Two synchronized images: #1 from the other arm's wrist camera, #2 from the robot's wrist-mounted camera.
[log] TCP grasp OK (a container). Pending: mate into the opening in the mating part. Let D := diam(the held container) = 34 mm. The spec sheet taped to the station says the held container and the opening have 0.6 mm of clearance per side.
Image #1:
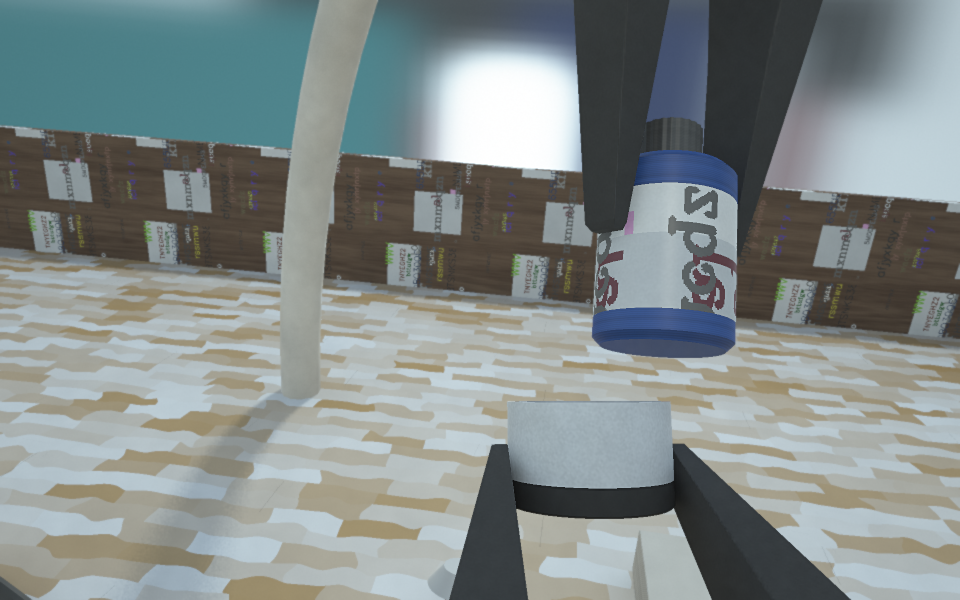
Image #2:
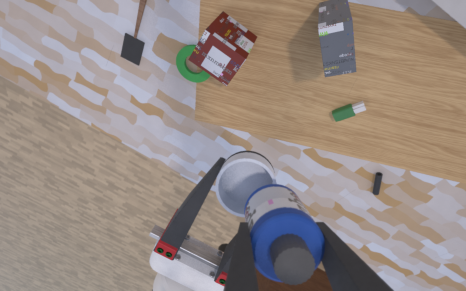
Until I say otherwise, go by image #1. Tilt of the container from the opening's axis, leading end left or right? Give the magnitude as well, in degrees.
left, 5 degrees

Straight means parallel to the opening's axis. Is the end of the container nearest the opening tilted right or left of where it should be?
left

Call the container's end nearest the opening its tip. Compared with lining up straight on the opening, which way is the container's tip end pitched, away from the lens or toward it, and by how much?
Toward the lens, 4°

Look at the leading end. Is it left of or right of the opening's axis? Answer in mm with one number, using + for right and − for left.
+18.1
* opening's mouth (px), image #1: [587, 401]
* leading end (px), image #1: [661, 349]
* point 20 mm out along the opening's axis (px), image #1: [584, 320]
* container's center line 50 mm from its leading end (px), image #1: [668, 160]
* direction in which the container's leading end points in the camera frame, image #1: [-0.09, 0.98, -0.20]
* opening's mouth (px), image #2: [245, 188]
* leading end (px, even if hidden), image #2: [272, 210]
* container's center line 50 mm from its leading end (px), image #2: [290, 256]
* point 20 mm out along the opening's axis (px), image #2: [244, 200]
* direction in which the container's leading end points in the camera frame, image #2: [-0.03, -0.19, 0.98]
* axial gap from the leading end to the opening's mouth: 12.7 mm
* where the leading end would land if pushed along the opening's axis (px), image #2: [271, 202]
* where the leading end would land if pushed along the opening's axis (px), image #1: [663, 401]

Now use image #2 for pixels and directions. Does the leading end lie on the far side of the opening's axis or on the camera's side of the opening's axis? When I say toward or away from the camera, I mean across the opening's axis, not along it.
far side

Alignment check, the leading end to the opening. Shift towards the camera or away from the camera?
towards
